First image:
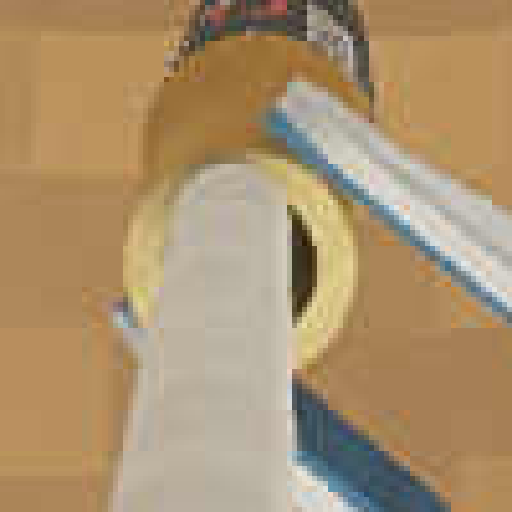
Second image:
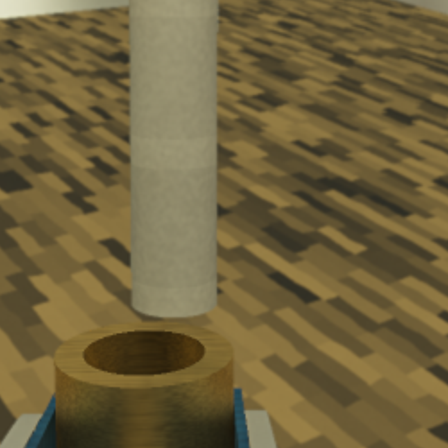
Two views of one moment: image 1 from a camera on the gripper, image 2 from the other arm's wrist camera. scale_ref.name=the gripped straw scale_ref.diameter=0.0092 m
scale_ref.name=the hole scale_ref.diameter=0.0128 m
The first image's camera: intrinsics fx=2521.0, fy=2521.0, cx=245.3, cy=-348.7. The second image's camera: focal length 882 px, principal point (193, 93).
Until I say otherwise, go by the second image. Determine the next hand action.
Move the gripped straw 0.0033 m left and 0.0030 m towards the camera. Then guide it straight in.
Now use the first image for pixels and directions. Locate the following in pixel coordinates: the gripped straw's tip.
(230, 221)
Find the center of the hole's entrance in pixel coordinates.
(239, 266)
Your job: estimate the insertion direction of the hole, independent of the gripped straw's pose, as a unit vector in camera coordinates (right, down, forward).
[0.04, 0.03, 1.00]
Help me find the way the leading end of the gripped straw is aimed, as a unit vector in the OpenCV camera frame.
[0.01, 0.03, 1.00]
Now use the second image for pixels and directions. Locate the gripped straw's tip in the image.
(174, 302)
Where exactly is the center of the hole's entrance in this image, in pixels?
(144, 351)
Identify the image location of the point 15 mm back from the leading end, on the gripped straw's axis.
(173, 165)
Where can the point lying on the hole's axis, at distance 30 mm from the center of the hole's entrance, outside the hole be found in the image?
(138, 64)
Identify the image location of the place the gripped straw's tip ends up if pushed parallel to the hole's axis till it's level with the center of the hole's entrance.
(174, 340)
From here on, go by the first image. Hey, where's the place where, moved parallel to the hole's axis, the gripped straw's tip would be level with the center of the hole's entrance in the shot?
(232, 211)
